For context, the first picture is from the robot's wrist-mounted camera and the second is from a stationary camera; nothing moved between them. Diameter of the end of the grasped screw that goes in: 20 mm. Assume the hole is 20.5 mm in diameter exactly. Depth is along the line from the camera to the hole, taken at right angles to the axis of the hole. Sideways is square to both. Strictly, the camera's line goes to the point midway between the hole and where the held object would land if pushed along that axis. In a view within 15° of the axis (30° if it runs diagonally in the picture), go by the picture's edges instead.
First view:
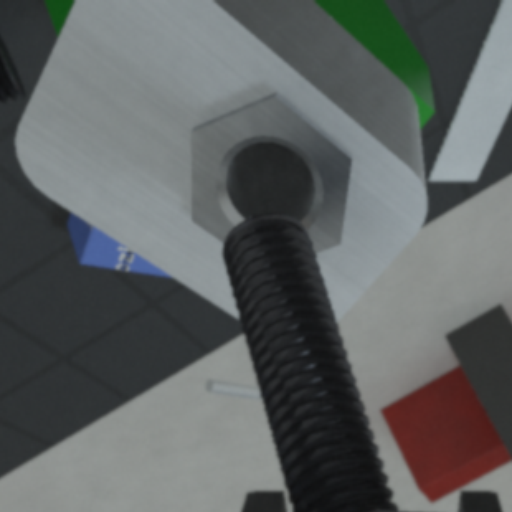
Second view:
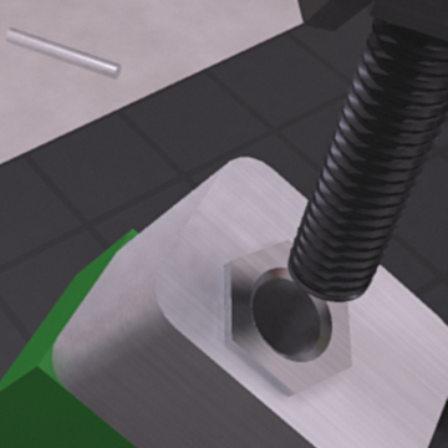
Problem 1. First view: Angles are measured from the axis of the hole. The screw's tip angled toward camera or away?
toward

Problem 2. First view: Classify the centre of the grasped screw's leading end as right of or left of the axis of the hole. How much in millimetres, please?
Right, 1.7 mm

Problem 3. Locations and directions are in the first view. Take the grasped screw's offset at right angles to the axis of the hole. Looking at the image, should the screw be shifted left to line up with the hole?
Yes

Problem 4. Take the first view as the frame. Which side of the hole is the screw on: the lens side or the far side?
the far side

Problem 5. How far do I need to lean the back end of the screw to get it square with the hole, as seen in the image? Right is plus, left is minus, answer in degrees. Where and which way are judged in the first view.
-22.9°

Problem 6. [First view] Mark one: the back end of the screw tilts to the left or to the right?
right
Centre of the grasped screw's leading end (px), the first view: (265,243)
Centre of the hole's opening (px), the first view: (269,191)
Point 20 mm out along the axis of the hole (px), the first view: (260,232)
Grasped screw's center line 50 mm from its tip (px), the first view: (324,441)
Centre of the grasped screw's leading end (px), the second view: (327,272)
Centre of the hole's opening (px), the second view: (292,314)
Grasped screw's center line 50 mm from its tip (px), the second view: (399,97)
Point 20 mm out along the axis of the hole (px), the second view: (346,286)
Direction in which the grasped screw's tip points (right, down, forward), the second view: [-0.07, 0.66, 0.74]
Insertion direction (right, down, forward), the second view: [-0.41, 0.33, 0.85]
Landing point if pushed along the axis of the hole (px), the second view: (288,294)
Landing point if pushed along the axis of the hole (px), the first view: (272,213)
